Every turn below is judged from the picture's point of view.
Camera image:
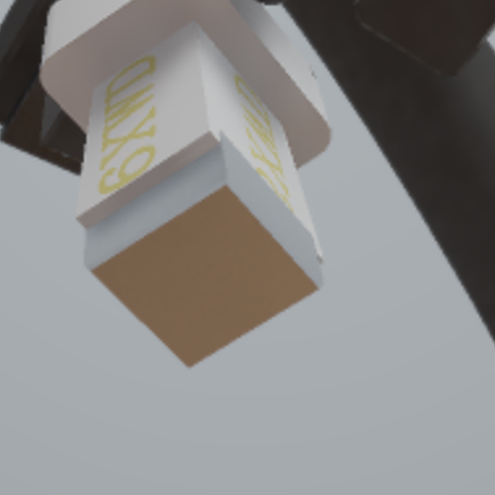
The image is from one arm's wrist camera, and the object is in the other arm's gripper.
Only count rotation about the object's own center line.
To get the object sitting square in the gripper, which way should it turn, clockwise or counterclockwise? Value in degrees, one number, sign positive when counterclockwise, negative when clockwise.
23

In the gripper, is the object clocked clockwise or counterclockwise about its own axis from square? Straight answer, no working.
Clockwise
